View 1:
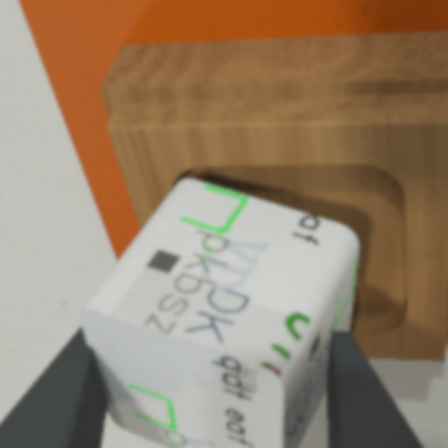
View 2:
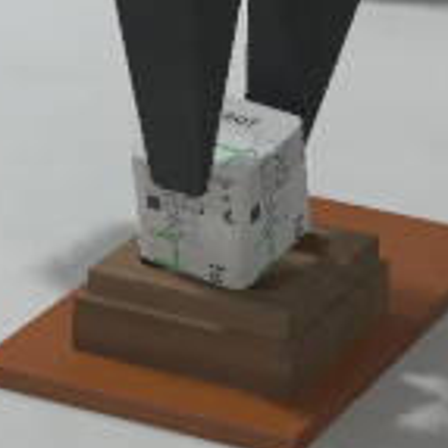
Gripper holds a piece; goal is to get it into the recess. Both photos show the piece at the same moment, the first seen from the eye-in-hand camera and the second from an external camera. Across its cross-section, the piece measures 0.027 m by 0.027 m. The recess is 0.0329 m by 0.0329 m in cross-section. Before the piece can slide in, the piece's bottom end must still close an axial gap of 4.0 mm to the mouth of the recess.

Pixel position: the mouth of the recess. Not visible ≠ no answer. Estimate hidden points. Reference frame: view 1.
(294, 258)

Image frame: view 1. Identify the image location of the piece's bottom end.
(265, 273)

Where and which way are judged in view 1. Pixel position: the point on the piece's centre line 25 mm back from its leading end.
(187, 402)

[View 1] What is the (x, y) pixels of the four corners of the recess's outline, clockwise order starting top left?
(162, 166), (405, 163), (407, 336), (209, 331)

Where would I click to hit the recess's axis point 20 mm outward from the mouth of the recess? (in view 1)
(273, 360)

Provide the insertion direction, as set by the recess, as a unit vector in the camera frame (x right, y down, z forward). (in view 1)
[0.14, -0.78, 0.61]

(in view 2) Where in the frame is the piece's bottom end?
(226, 238)

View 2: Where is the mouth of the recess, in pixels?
(236, 251)

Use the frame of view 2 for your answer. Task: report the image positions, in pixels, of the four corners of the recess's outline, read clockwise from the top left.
(128, 262), (202, 209), (340, 239), (273, 295)

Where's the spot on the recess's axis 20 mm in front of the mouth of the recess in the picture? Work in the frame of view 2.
(239, 159)

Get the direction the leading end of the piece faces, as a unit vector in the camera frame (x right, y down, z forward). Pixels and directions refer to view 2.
[0.06, 0.93, 0.37]

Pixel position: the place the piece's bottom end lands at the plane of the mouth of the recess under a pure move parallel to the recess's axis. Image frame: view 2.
(225, 256)

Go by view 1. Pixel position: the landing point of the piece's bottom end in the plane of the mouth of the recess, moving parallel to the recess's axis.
(270, 254)

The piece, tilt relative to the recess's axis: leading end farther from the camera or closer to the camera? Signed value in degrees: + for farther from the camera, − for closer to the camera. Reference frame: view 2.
13

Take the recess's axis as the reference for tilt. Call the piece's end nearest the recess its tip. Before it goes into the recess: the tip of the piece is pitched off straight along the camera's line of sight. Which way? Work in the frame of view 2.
Away from the lens

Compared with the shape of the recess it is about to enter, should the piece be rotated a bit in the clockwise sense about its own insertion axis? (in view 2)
No

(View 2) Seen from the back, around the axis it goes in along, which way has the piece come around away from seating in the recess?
Clockwise

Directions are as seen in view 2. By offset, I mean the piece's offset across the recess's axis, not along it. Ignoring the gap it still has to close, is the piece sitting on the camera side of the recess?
Yes

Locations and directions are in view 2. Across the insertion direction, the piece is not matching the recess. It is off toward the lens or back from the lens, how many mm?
Toward the lens, 3 mm.

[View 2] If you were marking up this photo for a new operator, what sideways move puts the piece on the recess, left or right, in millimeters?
Right, 2 mm

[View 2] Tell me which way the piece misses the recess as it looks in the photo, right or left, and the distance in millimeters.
Left, 2 millimeters

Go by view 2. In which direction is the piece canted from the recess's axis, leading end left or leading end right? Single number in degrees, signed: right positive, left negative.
6

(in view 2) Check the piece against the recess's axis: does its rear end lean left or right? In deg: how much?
left, 6 degrees

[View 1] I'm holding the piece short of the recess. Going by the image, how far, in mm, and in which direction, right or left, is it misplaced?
4 mm, left

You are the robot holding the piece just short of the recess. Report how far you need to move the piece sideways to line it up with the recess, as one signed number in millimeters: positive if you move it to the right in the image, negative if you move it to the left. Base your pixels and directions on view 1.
+4 mm
